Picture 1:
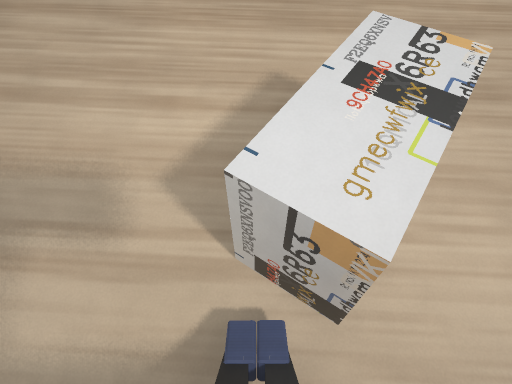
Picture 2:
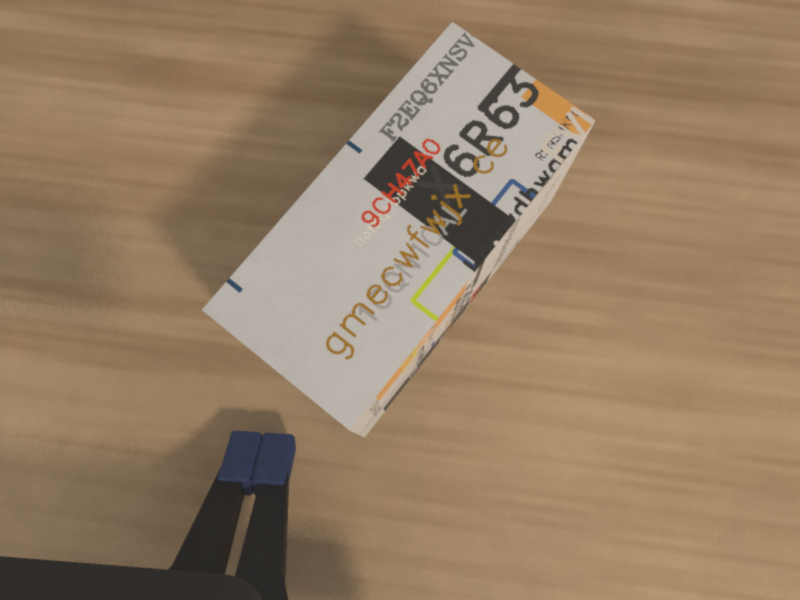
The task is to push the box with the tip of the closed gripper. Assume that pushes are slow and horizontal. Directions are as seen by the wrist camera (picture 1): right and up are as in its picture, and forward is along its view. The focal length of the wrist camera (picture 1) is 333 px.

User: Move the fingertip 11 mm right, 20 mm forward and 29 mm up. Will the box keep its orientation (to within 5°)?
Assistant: No

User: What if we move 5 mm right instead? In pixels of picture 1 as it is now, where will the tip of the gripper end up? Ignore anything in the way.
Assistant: (273, 328)
